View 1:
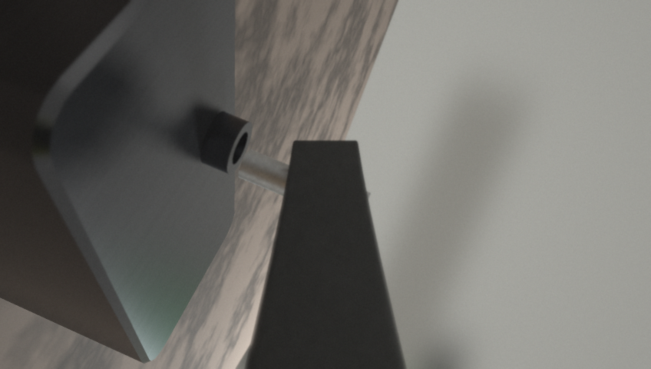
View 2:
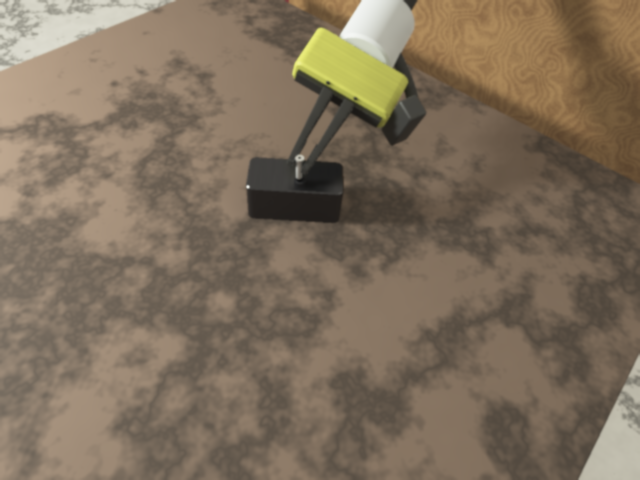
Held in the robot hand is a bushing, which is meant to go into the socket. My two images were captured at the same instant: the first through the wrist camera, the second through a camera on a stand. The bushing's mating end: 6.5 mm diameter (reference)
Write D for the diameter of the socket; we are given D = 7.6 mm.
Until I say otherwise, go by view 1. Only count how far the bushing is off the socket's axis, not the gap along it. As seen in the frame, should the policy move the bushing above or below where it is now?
Above
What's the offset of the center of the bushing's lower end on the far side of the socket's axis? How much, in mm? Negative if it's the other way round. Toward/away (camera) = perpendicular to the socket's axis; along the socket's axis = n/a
-0.3
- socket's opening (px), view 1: x=240, y=148
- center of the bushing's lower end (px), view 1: x=245, y=163
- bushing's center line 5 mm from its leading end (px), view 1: x=266, y=172
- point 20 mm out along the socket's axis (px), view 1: x=326, y=183
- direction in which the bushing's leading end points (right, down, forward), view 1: [-0.92, -0.38, 0.08]
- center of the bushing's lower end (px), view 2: x=298, y=176
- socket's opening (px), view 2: x=299, y=179
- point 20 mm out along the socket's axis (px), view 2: x=300, y=166
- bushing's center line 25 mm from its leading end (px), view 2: x=299, y=159
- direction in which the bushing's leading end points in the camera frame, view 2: [-0.07, 0.61, 0.79]
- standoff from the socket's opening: 2.3 mm
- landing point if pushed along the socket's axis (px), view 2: x=298, y=178
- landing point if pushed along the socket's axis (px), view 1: x=235, y=159
